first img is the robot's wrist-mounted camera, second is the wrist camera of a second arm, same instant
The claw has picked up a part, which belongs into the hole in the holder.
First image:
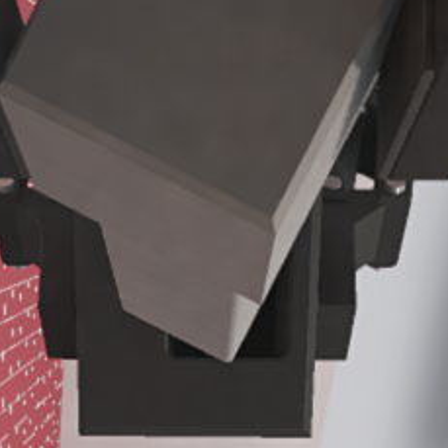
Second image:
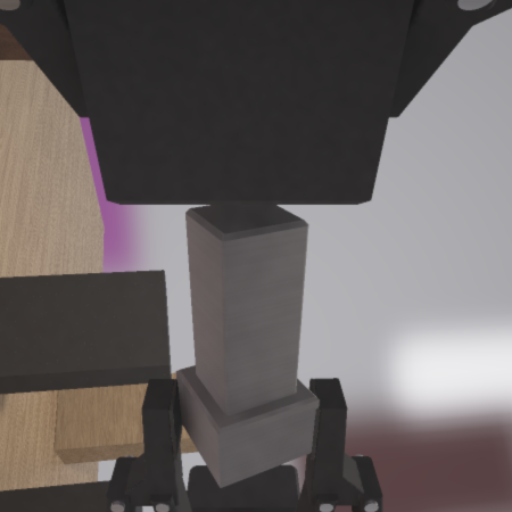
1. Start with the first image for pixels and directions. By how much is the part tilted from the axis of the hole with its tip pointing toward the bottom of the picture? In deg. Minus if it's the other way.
12.6

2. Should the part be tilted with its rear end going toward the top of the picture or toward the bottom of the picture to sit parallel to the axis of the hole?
down

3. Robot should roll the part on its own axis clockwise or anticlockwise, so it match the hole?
anticlockwise

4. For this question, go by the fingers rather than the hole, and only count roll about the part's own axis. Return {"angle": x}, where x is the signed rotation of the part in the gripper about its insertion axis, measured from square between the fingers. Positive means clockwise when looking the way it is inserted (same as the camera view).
{"angle": 26.6}

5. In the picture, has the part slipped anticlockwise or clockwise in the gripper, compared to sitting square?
clockwise
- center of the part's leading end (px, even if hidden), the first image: [203, 283]
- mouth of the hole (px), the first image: [228, 294]
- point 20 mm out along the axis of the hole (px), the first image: [231, 280]
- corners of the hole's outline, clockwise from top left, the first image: [167, 228], [291, 228], [287, 357], [167, 357]
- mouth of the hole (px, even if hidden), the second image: [268, 157]
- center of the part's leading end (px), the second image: [245, 213]
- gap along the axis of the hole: 13.9 mm
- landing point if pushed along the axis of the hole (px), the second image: [245, 158]
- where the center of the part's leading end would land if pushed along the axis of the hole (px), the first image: [203, 292]

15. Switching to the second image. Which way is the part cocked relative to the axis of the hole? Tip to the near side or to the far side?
far side
